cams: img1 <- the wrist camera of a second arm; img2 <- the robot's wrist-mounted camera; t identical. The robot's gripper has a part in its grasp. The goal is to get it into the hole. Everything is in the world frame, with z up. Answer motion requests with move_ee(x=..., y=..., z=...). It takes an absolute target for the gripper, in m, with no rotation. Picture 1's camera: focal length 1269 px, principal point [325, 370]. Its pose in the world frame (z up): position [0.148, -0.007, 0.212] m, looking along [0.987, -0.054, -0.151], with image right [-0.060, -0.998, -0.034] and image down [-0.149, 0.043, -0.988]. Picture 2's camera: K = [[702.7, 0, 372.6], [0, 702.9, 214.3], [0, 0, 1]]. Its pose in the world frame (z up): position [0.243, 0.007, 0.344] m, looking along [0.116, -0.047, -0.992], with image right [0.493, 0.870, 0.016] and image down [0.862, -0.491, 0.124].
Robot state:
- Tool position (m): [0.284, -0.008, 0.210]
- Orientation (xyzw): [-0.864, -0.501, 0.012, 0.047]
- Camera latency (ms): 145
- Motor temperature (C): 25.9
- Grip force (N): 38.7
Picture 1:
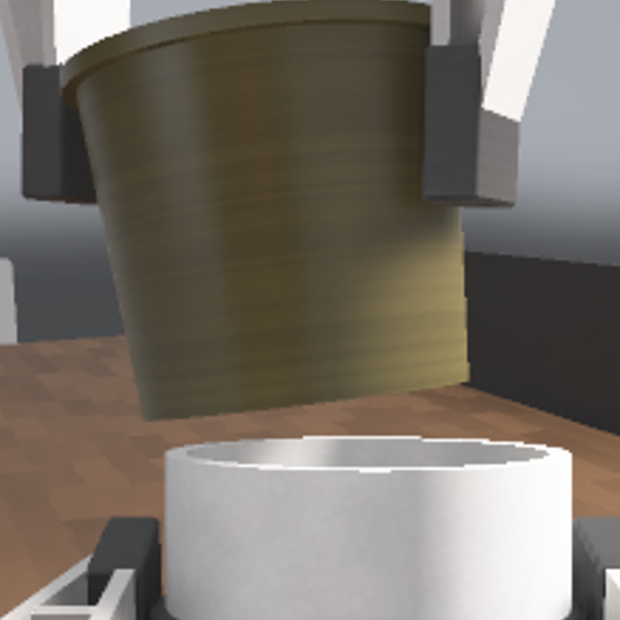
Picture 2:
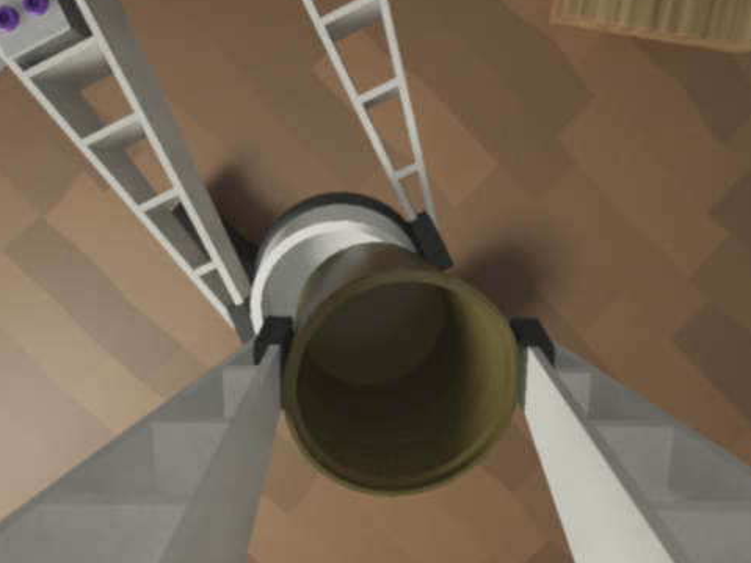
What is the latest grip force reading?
38.7 N
